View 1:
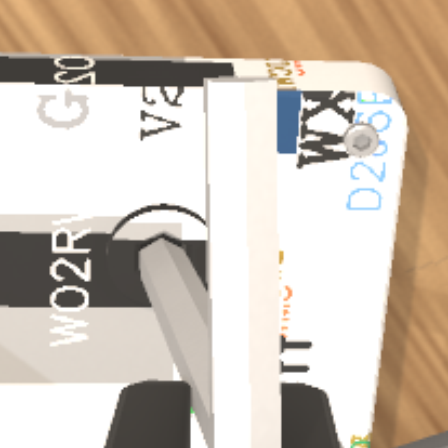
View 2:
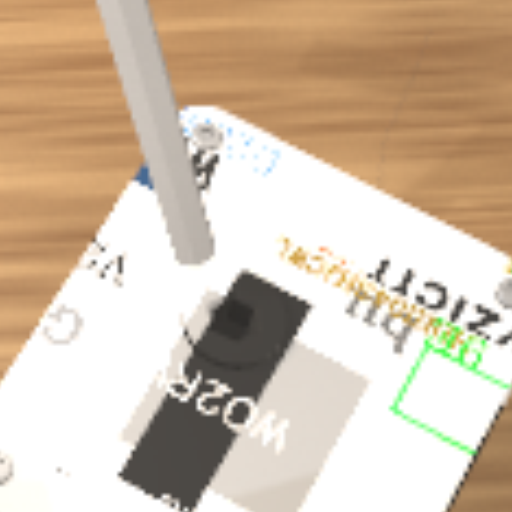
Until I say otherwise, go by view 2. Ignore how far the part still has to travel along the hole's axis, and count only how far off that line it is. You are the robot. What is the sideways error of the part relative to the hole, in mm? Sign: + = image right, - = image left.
-7.0 mm
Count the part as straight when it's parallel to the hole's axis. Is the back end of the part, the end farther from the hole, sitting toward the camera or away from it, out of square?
Away from it
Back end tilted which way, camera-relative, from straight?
Away from the camera.
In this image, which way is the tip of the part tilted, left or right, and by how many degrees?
Right, 20 degrees
